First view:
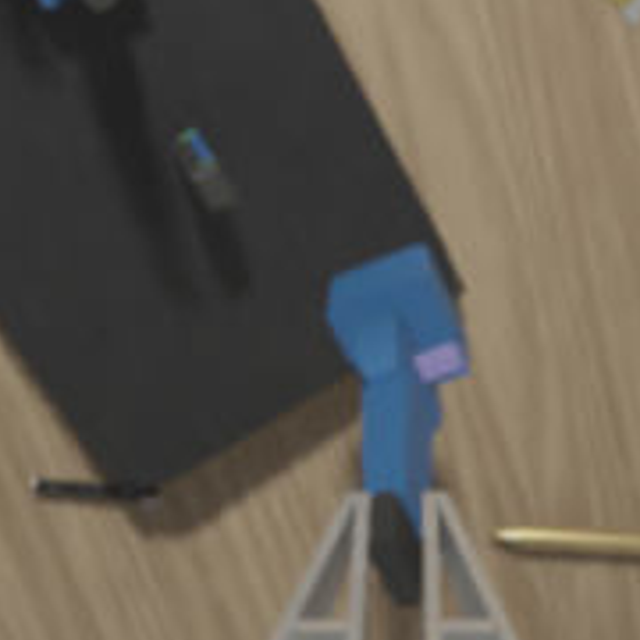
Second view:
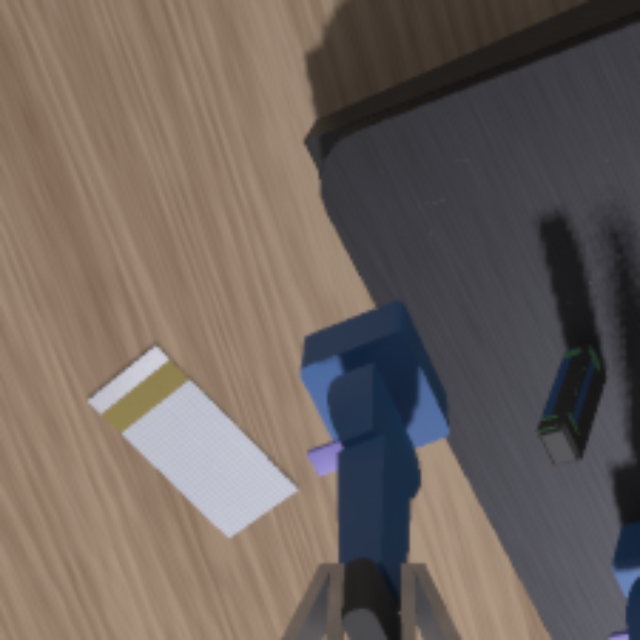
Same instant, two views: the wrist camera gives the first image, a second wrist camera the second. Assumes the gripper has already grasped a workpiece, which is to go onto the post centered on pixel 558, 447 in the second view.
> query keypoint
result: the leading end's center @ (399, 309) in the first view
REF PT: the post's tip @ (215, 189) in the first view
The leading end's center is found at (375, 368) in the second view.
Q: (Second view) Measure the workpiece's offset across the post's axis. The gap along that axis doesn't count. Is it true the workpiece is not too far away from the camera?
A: Yes

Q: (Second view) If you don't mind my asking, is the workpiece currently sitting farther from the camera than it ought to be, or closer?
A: closer

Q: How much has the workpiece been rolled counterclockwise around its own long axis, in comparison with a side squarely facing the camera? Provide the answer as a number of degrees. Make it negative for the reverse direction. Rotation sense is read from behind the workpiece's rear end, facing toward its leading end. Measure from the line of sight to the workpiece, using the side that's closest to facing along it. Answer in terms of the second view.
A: +24

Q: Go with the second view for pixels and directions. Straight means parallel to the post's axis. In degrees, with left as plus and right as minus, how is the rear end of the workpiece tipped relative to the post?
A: -13°

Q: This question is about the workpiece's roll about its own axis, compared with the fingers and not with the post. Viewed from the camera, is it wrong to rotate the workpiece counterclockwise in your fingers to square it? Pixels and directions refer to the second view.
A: Yes

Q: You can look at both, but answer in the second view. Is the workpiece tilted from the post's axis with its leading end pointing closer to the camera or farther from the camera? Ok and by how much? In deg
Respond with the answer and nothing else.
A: Farther, 11 degrees

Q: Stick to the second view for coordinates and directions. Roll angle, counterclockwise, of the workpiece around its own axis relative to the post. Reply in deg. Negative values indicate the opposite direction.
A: -3

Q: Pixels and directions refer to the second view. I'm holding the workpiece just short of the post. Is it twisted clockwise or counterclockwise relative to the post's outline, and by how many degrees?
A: Clockwise, 3 degrees.

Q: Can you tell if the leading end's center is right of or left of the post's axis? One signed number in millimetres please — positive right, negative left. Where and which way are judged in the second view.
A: -31.3

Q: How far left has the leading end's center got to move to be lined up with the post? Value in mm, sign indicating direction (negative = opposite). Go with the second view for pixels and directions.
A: -31.3

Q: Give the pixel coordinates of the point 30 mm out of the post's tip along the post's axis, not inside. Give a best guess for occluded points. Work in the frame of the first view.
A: (248, 242)

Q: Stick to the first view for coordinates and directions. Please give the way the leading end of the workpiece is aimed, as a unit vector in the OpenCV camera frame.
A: [0.01, -0.43, 0.90]

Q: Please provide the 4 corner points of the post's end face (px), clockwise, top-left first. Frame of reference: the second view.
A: (536, 433), (563, 427), (580, 461), (553, 467)

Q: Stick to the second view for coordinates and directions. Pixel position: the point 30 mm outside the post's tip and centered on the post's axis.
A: (520, 562)

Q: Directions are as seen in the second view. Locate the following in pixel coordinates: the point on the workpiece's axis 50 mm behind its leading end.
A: (373, 548)

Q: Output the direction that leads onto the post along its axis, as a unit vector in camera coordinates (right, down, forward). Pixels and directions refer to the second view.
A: [0.29, -0.50, 0.81]

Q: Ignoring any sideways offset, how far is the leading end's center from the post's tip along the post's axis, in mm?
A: 13.2 mm

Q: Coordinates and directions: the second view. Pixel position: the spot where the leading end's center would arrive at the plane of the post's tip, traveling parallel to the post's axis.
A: (399, 325)

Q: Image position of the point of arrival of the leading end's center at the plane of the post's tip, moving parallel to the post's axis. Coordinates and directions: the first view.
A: (378, 283)
